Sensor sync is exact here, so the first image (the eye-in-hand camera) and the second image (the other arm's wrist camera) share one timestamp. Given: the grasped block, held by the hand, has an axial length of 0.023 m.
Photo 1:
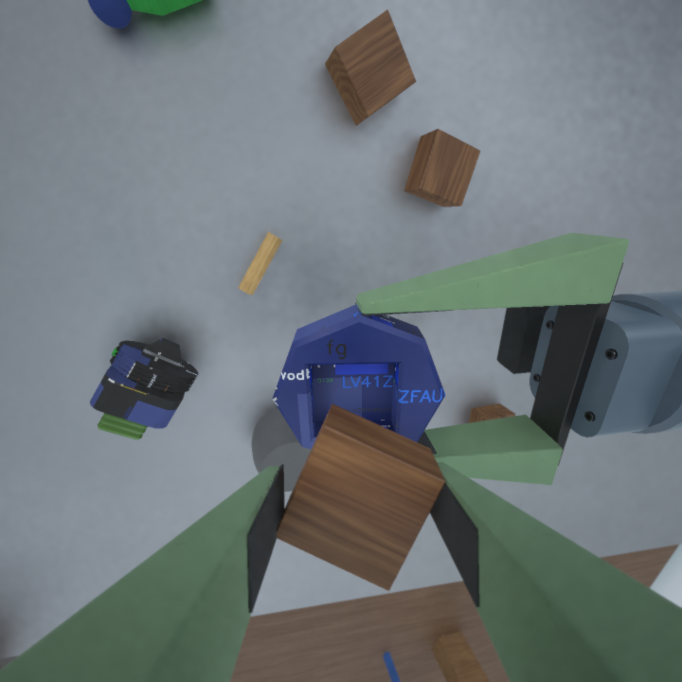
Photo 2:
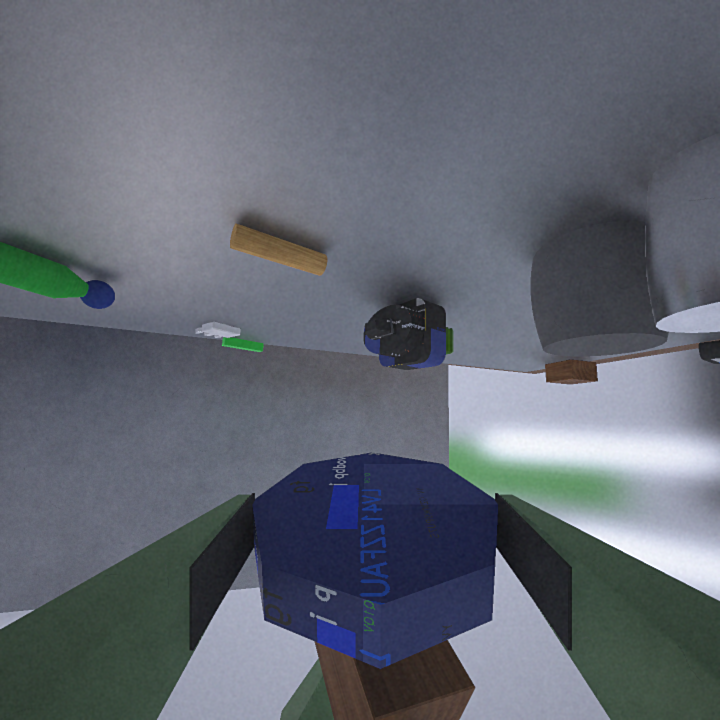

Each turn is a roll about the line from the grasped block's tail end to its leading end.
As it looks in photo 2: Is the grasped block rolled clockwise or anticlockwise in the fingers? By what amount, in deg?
anticlockwise, 25 deg

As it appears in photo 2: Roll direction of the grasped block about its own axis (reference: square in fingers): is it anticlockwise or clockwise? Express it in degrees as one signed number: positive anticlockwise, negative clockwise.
25
